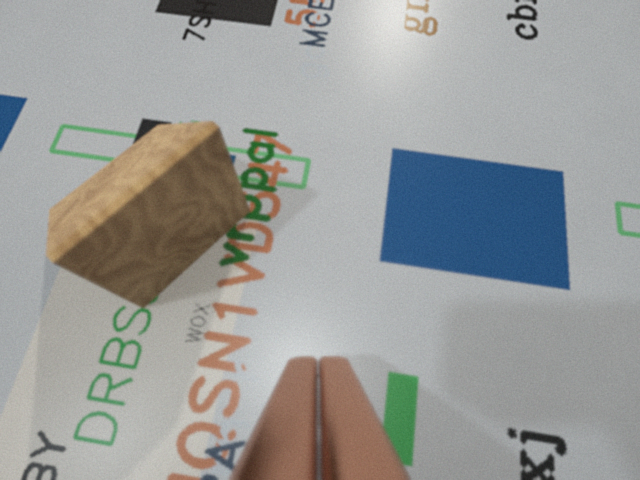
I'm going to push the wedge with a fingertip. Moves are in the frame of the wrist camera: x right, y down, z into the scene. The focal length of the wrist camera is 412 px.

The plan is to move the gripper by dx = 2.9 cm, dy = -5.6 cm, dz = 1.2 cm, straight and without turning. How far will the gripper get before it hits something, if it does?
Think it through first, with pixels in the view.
Path of the gripper's tip: (318, 365) to (441, 116)
Height above the table: 1.6 cm to 2.5 cm
Nothing is in the way.
Answer: All the way
